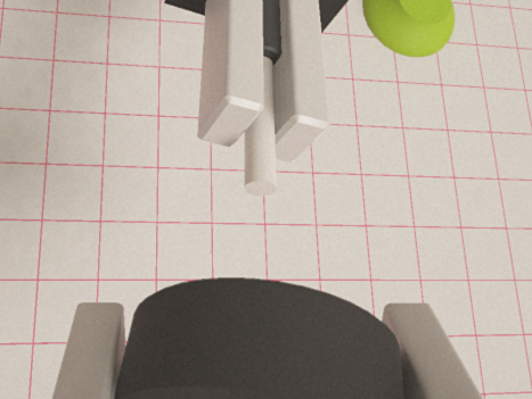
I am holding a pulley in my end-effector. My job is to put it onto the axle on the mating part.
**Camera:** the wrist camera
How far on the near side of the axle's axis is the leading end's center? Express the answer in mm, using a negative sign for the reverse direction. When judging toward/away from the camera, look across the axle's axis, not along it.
-5.9
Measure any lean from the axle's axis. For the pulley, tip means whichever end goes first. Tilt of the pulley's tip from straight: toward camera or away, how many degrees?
Away, 8°
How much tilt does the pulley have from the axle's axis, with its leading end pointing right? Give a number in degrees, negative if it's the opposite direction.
5
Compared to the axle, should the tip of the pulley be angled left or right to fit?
Left.
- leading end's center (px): (261,339)
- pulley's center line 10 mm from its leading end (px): (257,389)
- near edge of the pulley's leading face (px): (262,276)
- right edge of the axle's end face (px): (276,188)
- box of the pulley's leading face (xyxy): [134, 275, 399, 386]
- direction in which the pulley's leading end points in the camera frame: [0.16, -0.74, 0.66]
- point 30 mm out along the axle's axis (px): (261,321)
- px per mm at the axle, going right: 4.4
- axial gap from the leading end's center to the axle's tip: 32.0 mm
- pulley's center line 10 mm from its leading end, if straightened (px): (262,391)
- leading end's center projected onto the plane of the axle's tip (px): (260,200)
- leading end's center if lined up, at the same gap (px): (261,331)
